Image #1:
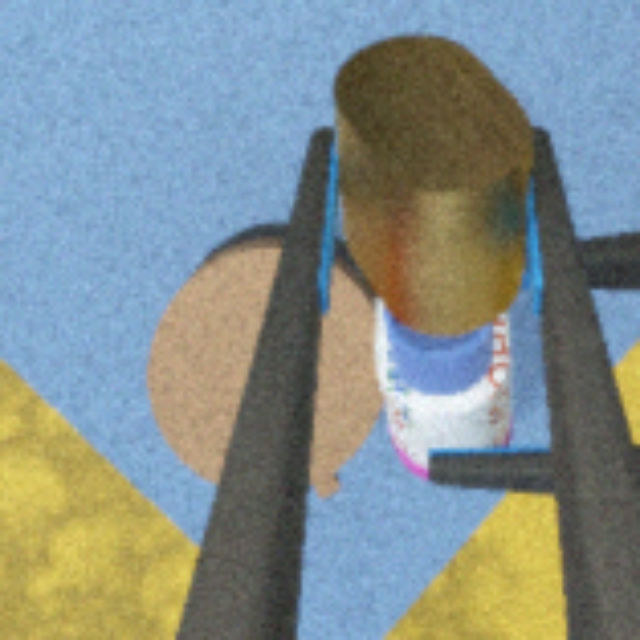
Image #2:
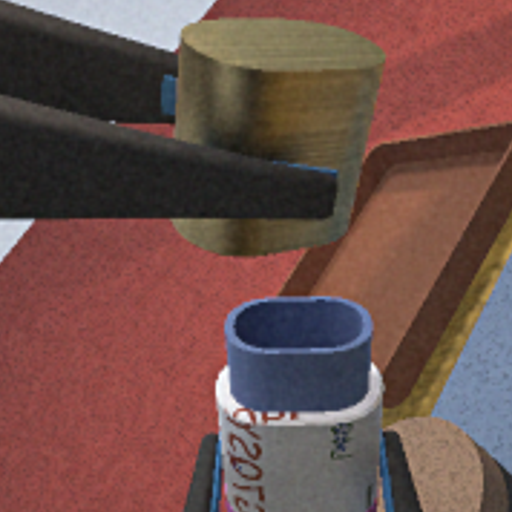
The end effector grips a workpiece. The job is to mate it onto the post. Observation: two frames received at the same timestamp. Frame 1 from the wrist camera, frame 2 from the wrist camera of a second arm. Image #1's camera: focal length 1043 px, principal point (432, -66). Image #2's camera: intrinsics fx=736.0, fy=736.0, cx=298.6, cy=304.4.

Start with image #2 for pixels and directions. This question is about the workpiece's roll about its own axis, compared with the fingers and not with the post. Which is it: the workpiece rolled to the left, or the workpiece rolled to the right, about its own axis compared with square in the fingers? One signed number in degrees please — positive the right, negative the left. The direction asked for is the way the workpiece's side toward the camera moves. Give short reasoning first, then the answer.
Across its leading end, its midline runs from (176, 231) to (336, 207)
Square in the fingers, that would run from (169, 206) to (350, 230)
So it's rolled about 30° to the right
Answer: 30

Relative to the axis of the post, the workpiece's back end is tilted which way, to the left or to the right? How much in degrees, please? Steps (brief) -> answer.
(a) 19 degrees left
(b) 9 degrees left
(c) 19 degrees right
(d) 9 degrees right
Leading end at (261, 218)
20 mm back along its center line: (278, 96)
If it were straight, that would be at (255, 92)
The difference has a component of 23.2 px to the right
At about 7.02 px/mm, that's 23.2 / 7.02 = 3.3 mm
Its back end leans asin(3.3 / 20) = 9° that way, so its leading end points to the left
Answer: d

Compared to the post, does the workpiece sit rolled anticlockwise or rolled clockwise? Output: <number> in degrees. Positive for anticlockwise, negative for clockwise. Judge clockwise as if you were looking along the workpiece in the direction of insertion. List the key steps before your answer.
Across its leading end, its midline runs from (176, 231) to (336, 207)
Matched to the post, that would run from (169, 206) to (350, 230)
So it's rolled about 30° anticlockwise
Answer: 30

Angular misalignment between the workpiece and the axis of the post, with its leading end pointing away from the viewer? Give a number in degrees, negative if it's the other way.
4

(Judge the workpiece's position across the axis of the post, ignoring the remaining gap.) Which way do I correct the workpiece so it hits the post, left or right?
right

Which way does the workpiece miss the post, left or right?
left
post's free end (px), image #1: (437, 281)
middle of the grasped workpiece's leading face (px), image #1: (430, 249)
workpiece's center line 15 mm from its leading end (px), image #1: (430, 175)
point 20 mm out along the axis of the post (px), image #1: (430, 214)
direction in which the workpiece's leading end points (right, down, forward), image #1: [0.00, 0.82, 0.57]
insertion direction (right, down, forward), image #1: [0.06, 0.71, 0.70]
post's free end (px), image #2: (298, 323)
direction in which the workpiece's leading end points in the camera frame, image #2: [-0.15, 0.80, 0.58]
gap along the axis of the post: 20.2 mm
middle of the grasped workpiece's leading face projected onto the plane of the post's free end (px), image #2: (266, 324)
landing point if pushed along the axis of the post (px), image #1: (438, 315)
